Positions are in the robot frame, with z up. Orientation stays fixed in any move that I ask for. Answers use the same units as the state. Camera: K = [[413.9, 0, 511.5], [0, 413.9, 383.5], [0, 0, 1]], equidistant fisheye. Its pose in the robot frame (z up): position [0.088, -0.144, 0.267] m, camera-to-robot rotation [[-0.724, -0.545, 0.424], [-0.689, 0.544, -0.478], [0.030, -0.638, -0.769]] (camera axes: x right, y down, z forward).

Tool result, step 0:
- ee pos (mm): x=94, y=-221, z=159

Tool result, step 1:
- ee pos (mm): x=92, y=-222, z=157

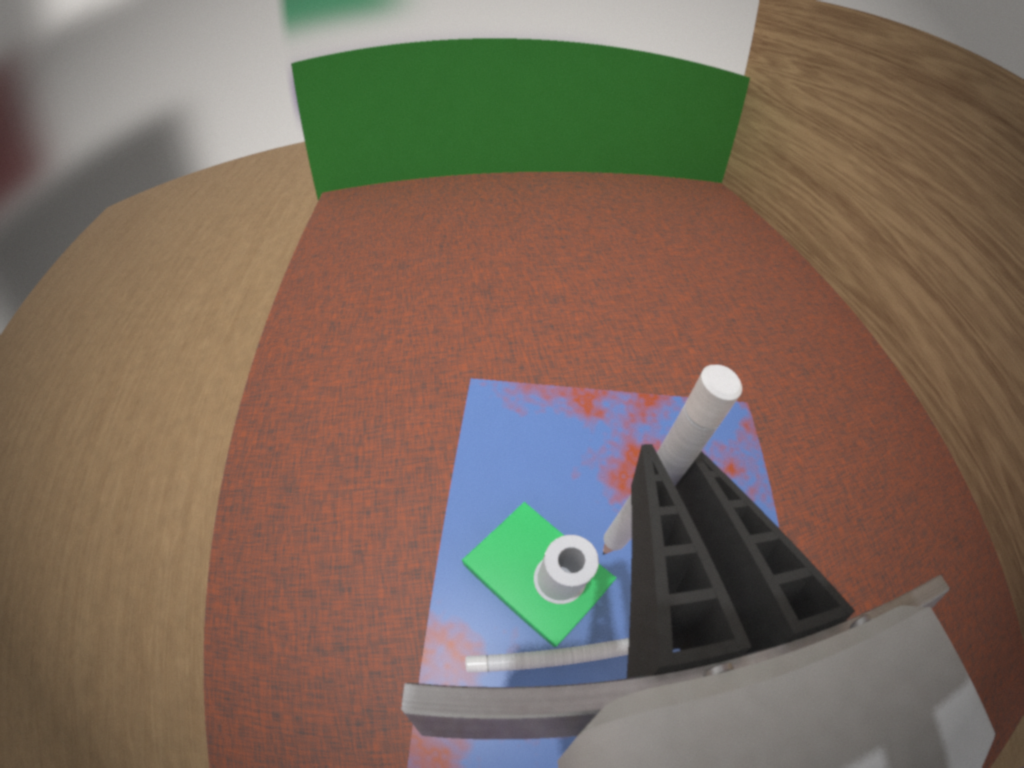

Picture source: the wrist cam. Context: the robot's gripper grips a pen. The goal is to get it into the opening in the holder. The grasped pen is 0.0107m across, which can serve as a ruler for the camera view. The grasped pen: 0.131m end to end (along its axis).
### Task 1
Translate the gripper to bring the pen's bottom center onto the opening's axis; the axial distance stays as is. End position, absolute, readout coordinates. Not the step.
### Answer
x=103, y=-213, z=157
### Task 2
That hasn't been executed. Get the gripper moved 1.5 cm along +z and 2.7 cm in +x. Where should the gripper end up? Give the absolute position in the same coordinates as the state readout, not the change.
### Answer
x=119, y=-222, z=172
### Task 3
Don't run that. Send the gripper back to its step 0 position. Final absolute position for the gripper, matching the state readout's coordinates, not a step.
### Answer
x=94, y=-221, z=159
